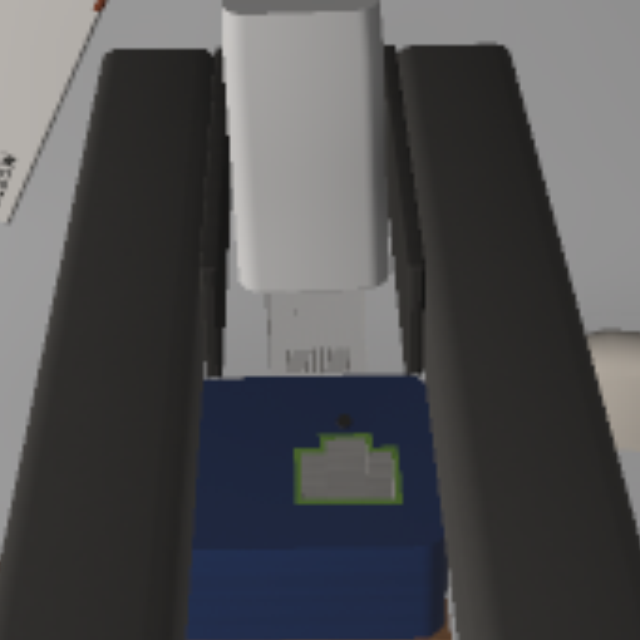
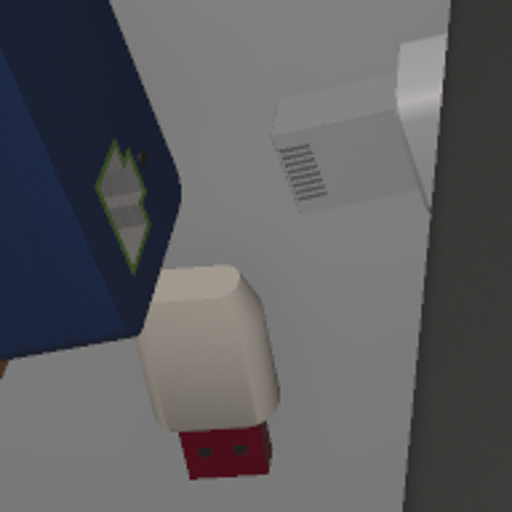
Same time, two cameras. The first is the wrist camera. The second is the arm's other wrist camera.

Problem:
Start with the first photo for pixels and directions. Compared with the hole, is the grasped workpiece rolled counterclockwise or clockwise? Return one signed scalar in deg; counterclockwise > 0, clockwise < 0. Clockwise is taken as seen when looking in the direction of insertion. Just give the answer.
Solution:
0

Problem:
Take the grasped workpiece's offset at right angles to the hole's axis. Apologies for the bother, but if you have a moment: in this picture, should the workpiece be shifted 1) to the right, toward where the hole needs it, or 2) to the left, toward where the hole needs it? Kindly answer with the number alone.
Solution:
1

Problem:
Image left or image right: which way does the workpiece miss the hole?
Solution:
Image left

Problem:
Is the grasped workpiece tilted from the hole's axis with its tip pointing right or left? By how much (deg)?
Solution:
right, 1°
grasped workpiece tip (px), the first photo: (318, 354)
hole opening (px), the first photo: (347, 475)
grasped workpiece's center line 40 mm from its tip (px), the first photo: (304, 75)
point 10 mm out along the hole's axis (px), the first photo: (346, 417)
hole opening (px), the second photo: (123, 206)
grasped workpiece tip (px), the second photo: (288, 157)
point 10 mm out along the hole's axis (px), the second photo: (204, 191)
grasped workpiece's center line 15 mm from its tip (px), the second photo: (413, 130)
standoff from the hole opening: 21.4 mm
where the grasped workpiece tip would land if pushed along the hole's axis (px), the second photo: (112, 190)
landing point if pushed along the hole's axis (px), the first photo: (321, 482)
